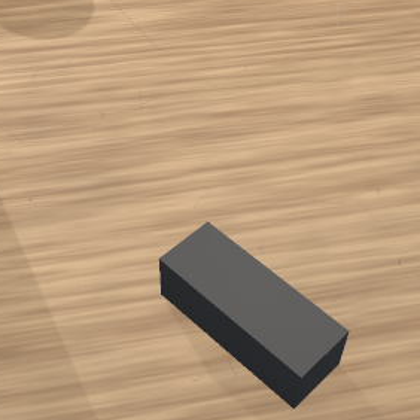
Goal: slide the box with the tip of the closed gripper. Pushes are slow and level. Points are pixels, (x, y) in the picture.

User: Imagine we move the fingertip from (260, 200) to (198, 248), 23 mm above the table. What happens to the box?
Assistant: It slides, and turns counterclockwise by about 20° (seen from above).
